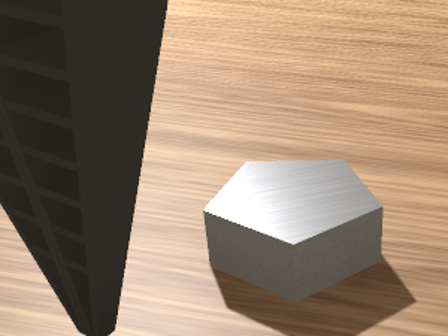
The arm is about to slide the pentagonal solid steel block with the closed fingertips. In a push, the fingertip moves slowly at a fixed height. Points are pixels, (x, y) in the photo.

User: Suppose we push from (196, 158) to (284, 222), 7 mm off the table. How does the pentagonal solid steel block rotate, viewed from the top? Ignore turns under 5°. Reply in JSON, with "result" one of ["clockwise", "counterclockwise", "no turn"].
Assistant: {"result": "no turn"}
